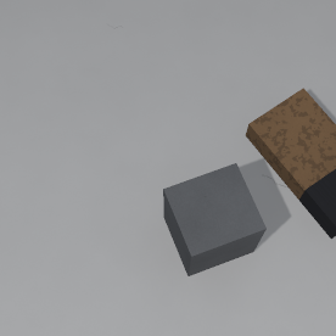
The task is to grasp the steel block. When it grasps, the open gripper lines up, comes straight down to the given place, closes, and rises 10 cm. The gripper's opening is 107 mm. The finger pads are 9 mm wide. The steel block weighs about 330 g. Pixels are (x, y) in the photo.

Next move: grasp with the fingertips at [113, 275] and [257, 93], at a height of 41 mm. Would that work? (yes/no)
no
